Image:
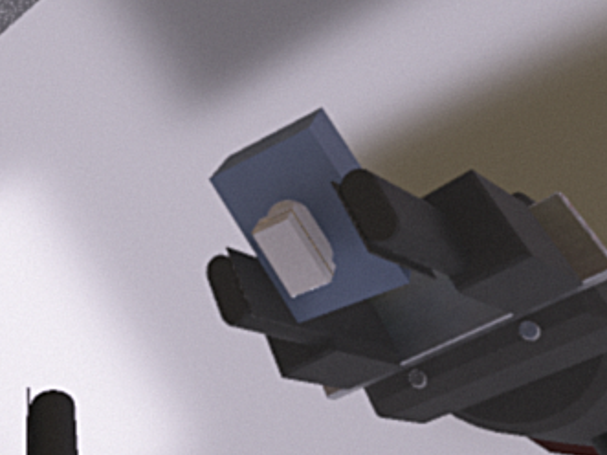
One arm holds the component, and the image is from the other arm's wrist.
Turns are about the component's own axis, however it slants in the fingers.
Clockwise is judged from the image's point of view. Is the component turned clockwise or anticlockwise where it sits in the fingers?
clockwise
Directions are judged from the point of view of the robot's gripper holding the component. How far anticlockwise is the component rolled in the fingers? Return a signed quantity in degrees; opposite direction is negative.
7
